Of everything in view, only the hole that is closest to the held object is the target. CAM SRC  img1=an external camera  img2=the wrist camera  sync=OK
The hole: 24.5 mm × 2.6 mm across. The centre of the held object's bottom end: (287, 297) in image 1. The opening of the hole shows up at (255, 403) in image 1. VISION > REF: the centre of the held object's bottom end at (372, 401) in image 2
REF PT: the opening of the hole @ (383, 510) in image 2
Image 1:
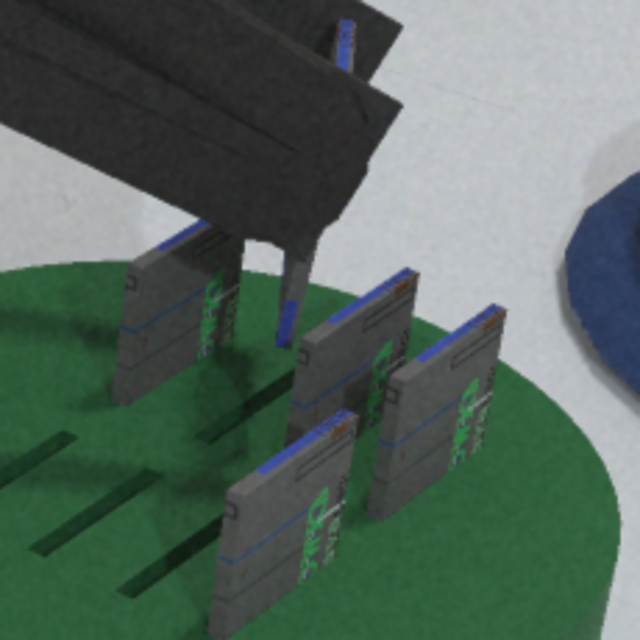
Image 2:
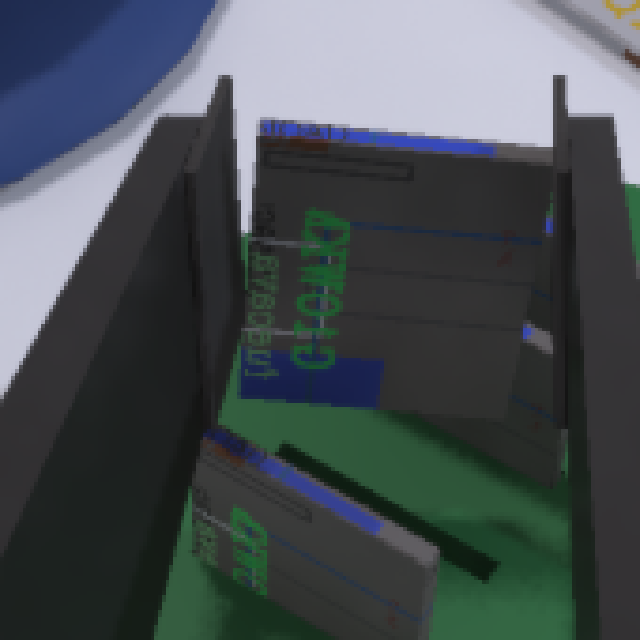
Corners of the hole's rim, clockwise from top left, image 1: (191, 436), (299, 364), (316, 371), (209, 445)
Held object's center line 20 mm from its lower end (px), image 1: (322, 155)
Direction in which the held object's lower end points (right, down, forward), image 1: [-0.19, 0.77, 0.61]
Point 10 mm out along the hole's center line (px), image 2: (388, 450)
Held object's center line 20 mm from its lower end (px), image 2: (394, 246)
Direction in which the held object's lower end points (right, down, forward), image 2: [-0.16, 0.73, 0.66]
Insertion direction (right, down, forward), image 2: [-0.11, 0.68, 0.72]
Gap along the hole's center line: 14 mm
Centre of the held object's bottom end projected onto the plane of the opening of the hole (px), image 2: (366, 490)
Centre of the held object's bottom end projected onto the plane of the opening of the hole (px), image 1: (272, 398)

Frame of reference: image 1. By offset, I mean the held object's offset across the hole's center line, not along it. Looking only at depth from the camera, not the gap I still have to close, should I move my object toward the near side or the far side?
Toward the near side.

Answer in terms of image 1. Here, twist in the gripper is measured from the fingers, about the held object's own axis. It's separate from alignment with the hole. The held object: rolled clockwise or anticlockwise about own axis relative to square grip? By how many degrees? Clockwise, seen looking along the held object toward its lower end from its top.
0 deg

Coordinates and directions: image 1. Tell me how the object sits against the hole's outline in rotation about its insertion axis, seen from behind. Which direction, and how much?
Counterclockwise, 30 degrees

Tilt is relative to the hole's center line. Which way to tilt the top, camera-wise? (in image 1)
Away from the camera.

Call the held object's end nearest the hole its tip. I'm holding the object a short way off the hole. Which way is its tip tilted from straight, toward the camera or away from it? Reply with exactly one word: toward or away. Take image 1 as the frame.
away

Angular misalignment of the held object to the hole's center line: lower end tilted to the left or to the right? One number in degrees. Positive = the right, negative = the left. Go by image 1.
-5

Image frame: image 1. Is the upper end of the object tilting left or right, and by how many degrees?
Right, 5 degrees

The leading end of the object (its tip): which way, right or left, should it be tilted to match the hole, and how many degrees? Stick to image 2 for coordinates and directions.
Right, 2°

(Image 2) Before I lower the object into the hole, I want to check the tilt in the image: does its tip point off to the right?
No
